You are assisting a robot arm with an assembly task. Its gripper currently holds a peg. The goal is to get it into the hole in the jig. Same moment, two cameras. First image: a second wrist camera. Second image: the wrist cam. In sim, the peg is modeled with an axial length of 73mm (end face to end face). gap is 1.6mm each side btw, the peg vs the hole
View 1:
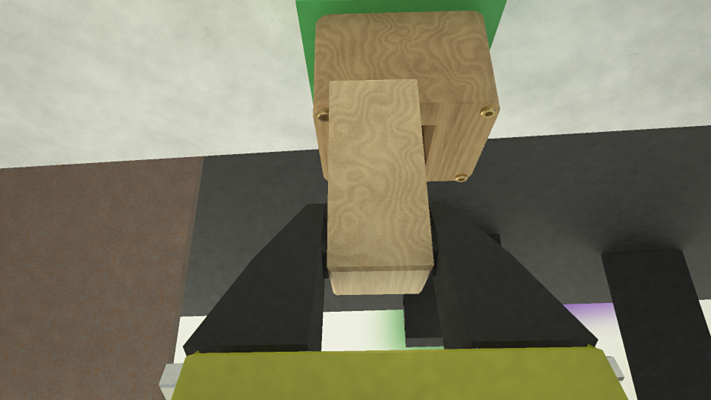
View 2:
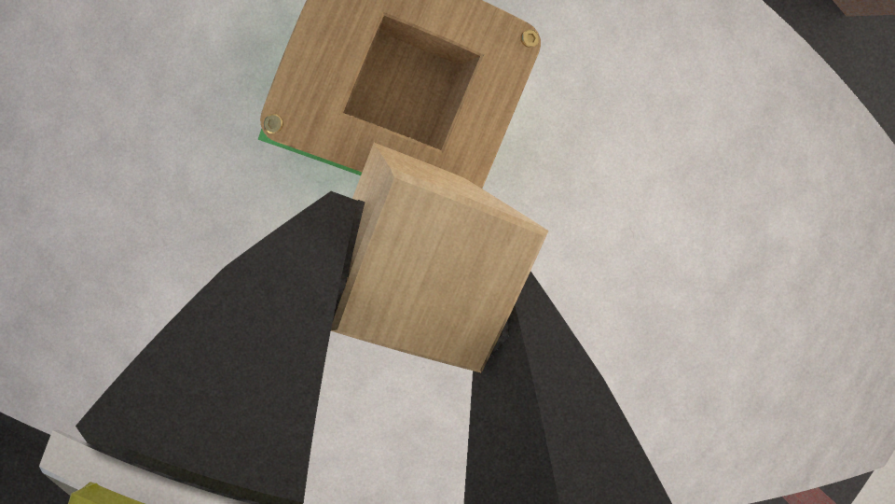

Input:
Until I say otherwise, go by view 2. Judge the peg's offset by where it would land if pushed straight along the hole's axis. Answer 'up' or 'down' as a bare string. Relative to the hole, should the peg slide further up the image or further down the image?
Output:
up
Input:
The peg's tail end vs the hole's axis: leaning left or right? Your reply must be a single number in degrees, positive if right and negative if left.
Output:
0
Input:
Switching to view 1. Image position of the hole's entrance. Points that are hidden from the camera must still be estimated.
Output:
(394, 147)
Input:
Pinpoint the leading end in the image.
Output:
(372, 104)
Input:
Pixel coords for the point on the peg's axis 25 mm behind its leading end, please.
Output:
(374, 158)
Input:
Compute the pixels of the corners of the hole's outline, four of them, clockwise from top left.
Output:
(356, 127), (436, 126), (426, 165), (358, 166)
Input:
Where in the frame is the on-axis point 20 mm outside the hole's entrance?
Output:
(396, 184)
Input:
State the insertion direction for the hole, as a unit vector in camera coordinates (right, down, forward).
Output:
[-0.01, -0.91, 0.42]
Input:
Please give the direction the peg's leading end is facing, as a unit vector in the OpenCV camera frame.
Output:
[-0.01, -0.91, 0.42]
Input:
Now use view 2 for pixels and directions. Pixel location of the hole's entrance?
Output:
(412, 82)
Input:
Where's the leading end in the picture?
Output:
(401, 204)
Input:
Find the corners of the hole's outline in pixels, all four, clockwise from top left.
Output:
(383, 14), (481, 55), (441, 150), (343, 112)
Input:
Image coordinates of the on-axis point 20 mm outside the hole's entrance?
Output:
(421, 77)
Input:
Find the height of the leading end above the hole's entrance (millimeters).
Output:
3.7
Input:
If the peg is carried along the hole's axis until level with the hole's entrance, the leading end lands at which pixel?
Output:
(400, 202)
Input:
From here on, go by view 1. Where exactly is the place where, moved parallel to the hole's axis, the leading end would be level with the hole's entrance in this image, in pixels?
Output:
(372, 97)
